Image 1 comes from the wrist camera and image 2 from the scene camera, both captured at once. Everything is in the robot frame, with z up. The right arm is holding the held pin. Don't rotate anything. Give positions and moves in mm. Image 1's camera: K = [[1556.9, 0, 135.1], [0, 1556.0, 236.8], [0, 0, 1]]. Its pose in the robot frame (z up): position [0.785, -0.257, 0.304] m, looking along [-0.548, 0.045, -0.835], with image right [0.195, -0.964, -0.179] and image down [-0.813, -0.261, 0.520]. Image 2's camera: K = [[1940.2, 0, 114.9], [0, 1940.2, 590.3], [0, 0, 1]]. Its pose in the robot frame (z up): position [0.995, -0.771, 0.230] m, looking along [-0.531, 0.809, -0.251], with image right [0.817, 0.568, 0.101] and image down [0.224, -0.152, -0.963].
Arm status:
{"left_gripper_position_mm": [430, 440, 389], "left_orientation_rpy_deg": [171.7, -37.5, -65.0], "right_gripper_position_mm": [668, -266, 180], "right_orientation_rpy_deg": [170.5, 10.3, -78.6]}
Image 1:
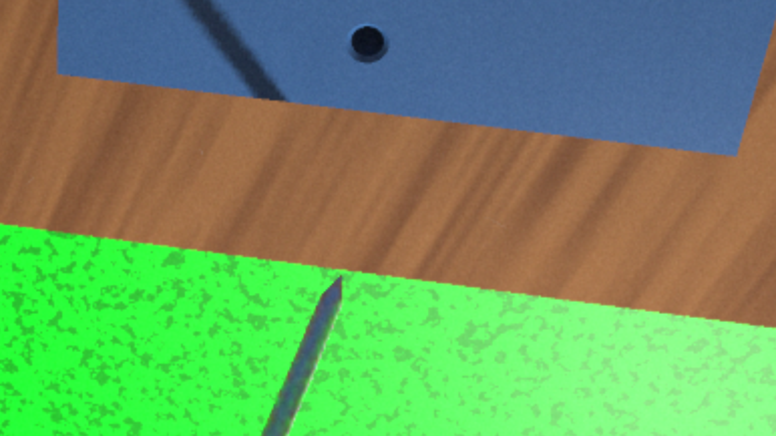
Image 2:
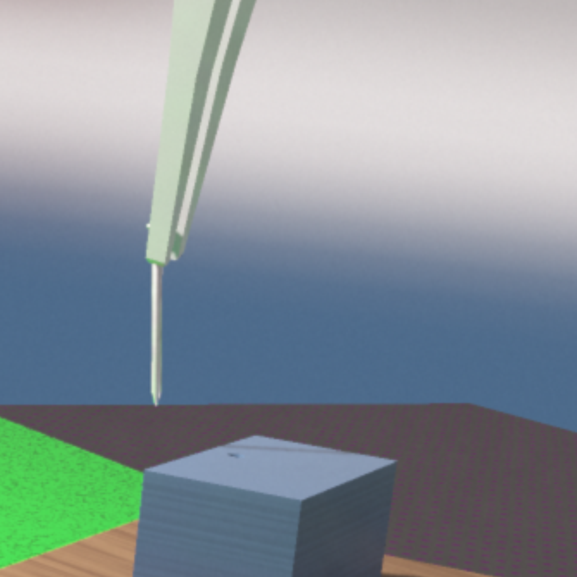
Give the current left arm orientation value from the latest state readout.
[171.7, -37.5, -65.0]
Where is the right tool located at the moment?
[668, -266, 180]
